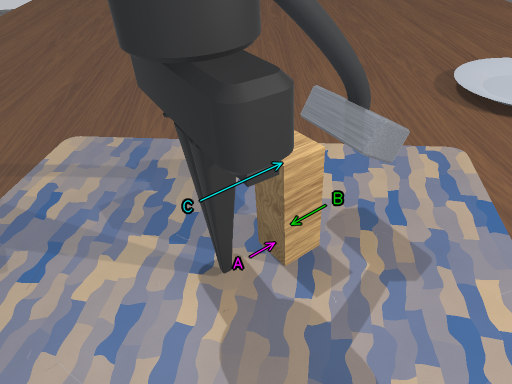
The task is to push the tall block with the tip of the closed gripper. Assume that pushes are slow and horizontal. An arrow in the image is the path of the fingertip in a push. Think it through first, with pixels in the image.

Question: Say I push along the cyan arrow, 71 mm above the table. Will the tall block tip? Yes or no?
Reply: Center of mass: (288, 199)
Path: (200, 200) to (281, 163)
The push is 71 mm up, and the edge of the base is 16 mm past the center of mass.
Tipping takes table friction over about 0.2, and most tables have more.
Answer: Yes
